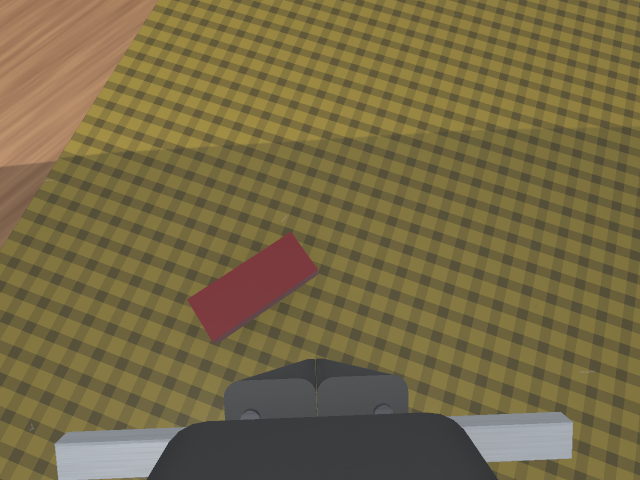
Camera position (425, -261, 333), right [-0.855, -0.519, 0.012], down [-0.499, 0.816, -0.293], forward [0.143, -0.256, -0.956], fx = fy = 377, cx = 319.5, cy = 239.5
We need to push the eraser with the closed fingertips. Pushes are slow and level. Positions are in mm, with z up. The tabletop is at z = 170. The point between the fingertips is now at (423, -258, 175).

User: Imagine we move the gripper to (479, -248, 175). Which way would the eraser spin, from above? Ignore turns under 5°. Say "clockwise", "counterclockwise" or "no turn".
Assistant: clockwise

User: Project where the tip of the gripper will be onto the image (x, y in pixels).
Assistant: (186, 311)

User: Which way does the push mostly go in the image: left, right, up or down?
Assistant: left

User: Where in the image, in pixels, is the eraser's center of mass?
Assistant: (255, 286)

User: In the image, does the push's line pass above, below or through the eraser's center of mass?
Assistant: Below it

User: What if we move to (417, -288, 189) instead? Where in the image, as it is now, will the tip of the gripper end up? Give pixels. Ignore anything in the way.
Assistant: (369, 302)

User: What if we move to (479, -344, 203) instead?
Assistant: (307, 100)
